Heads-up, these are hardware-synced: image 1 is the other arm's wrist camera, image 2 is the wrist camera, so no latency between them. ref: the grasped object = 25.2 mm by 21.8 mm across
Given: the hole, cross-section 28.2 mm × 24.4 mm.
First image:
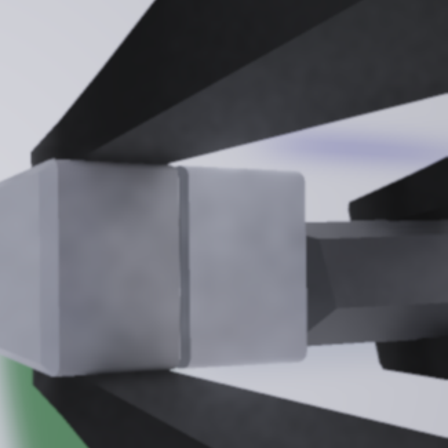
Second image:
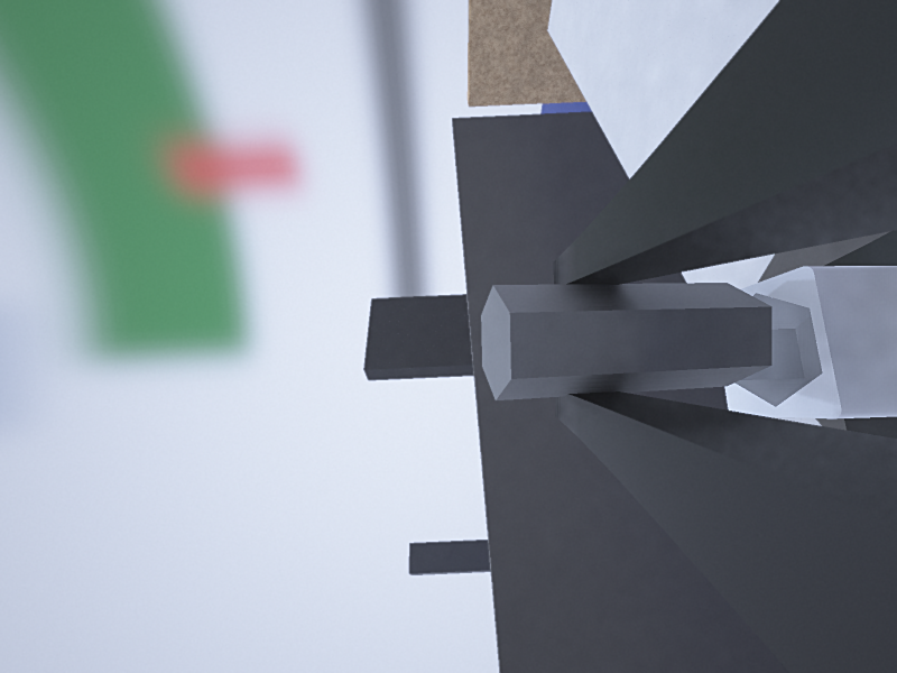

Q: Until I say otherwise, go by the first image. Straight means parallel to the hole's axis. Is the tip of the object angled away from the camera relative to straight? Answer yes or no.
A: yes
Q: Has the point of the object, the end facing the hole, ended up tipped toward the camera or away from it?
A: Away from it
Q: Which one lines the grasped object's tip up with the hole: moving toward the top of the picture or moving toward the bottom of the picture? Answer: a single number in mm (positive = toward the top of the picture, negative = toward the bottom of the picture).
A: 3.5
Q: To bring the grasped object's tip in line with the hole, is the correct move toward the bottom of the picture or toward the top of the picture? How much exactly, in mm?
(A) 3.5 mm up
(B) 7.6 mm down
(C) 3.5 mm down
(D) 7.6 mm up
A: A
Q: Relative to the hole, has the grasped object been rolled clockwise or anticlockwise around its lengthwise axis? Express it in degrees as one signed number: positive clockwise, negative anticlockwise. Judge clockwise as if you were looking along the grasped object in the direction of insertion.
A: 12
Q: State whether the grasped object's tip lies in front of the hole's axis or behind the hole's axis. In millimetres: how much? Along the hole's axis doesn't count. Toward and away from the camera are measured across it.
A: In front, 0.7 mm
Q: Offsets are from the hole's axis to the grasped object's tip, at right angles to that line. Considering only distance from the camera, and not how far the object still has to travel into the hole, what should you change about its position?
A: Move it farther from the camera
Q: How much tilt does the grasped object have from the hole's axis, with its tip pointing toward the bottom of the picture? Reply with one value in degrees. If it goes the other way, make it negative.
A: 2
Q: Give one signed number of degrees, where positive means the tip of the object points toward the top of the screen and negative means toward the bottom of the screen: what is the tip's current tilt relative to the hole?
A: -2
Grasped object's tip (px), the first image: (273, 283)
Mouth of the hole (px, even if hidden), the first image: (228, 266)
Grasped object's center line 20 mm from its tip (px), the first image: (361, 279)
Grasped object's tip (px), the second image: (727, 334)
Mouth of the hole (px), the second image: (765, 348)
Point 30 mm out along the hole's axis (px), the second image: (647, 350)
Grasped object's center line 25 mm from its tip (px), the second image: (633, 338)
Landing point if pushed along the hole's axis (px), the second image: (765, 334)
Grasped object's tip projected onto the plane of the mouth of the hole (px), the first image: (231, 284)
